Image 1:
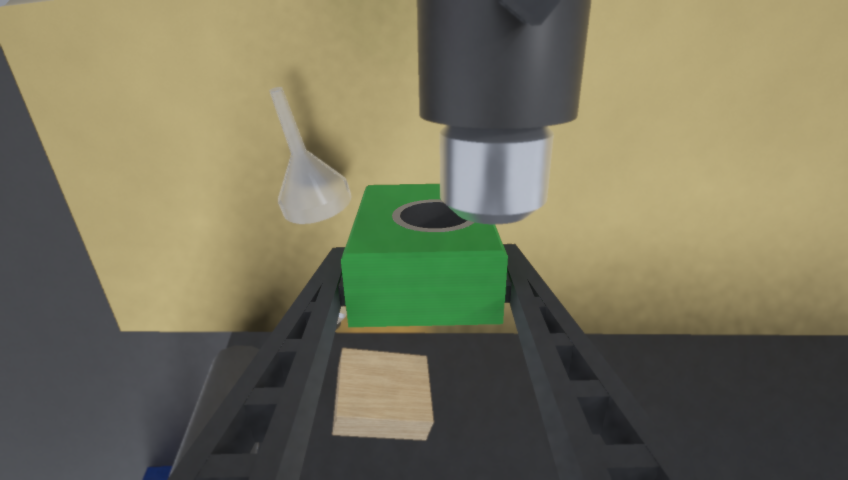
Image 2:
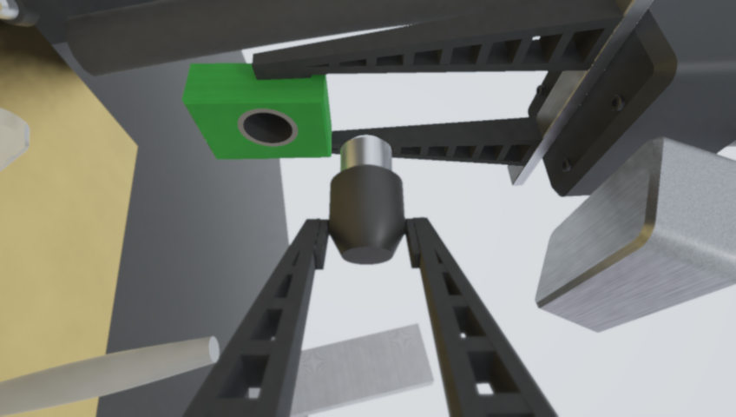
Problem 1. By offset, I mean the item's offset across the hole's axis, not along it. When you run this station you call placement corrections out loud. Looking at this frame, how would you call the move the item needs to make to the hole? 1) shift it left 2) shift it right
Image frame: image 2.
1
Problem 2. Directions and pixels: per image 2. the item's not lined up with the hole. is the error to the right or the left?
to the right
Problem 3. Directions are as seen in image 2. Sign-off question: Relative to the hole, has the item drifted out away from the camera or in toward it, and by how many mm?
In toward the camera, 12 mm
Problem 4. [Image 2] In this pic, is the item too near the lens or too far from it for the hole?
Too near
